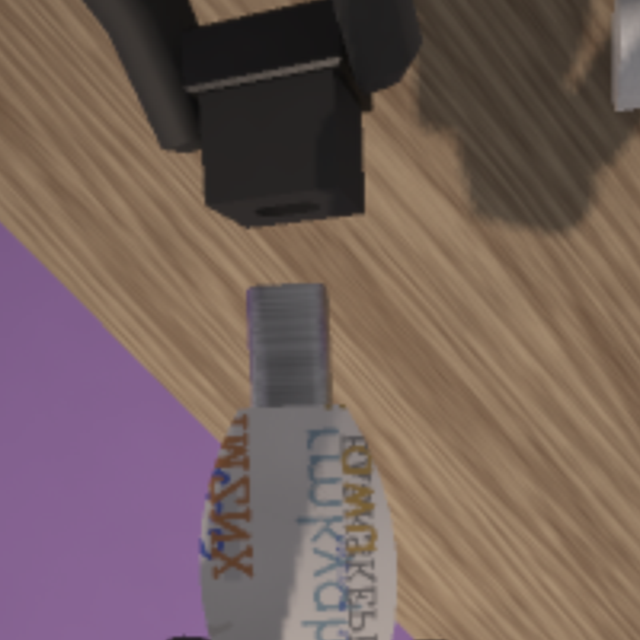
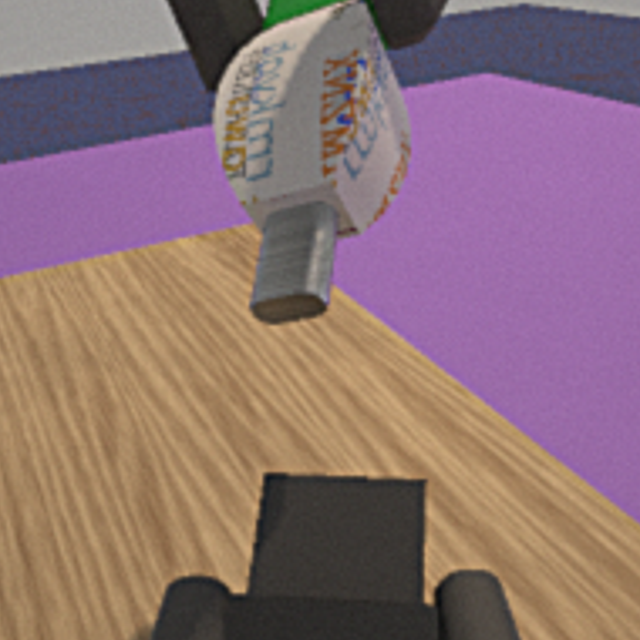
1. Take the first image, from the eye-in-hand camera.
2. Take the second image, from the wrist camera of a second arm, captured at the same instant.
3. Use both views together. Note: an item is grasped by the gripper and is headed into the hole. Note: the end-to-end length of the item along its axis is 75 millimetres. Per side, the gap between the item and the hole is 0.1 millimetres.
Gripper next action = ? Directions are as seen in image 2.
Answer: Twist the item 18.5° counterclockwise, as seen from its tail end. Shift the item 9.9 mm right and 19.4 mm to the far side. Then slide it straight in.

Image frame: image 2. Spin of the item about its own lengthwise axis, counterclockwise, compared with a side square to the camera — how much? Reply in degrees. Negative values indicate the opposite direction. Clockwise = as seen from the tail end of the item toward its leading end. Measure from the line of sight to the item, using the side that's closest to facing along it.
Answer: -31.3

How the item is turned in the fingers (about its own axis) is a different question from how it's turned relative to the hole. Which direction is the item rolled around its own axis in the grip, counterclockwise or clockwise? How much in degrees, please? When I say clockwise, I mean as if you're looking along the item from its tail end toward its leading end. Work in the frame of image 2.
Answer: clockwise, 0.1°
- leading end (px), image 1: (286, 287)
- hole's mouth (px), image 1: (287, 209)
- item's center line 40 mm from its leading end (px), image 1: (302, 612)
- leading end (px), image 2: (288, 309)
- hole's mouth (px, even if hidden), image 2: (348, 500)
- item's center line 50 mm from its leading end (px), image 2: (327, 48)
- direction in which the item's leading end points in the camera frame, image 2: [-0.08, 0.85, -0.52]
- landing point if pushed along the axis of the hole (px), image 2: (272, 420)
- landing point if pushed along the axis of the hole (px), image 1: (281, 159)
